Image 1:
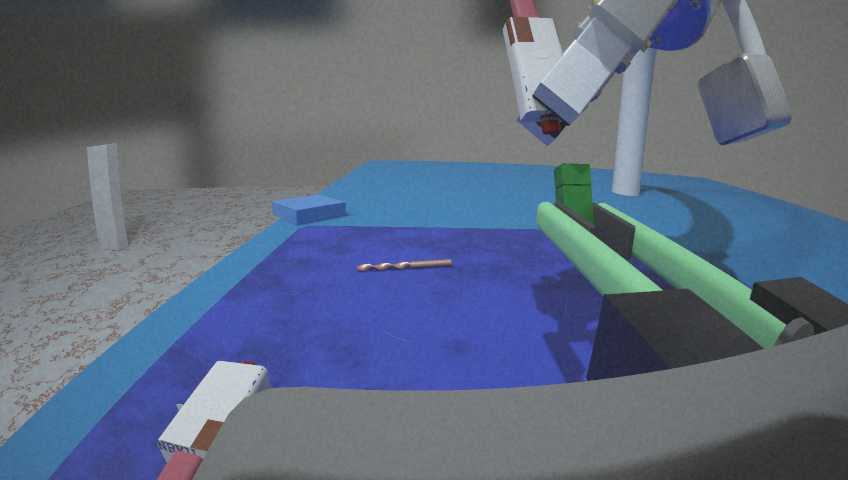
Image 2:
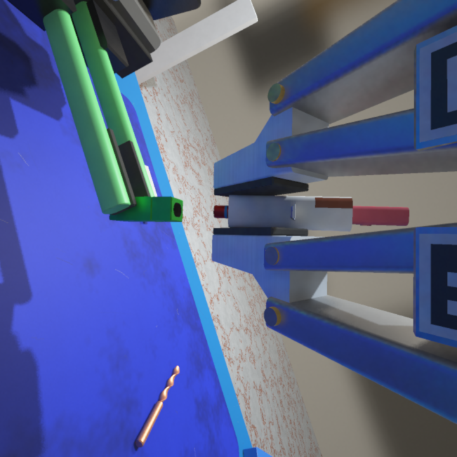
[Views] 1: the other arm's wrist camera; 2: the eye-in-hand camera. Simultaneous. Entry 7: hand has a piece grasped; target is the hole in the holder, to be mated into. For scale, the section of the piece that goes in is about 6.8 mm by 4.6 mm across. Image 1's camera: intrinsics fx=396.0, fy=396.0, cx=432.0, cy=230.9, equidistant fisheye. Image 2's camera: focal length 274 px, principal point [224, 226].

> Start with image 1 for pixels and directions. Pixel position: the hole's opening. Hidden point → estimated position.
[571, 166]
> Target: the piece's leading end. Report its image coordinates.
[552, 132]
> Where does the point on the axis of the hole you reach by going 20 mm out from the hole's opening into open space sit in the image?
[566, 111]
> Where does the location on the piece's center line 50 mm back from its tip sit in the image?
[525, 14]
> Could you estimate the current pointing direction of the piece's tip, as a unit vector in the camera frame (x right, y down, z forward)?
[0.11, 0.99, -0.10]
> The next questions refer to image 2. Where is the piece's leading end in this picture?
[214, 211]
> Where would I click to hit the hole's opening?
[177, 209]
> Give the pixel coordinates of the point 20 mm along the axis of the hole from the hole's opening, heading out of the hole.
[233, 209]
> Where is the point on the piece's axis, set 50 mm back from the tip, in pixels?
[360, 215]
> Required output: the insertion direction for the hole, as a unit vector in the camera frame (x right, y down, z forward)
[-0.97, -0.01, 0.23]
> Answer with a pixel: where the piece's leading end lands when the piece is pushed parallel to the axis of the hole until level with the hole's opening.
[184, 211]
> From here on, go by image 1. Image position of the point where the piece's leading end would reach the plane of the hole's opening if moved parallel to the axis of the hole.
[554, 165]
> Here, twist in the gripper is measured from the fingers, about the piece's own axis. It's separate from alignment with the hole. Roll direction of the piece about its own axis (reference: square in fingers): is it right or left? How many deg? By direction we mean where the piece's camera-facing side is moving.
right, 2 deg
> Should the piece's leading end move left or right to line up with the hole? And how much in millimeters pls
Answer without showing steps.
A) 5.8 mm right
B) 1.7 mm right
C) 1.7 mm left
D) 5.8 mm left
A
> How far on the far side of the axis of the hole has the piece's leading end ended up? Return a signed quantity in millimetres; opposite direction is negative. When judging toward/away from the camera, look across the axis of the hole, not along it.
-2.2
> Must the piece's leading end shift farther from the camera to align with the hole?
yes
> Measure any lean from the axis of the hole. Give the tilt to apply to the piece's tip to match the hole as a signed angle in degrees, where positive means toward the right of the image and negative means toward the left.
-6°
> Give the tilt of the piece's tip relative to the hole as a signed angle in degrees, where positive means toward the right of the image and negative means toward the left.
+6°
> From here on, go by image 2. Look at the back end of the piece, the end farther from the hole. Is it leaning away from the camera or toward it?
Away
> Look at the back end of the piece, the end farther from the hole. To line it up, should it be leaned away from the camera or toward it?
Toward it
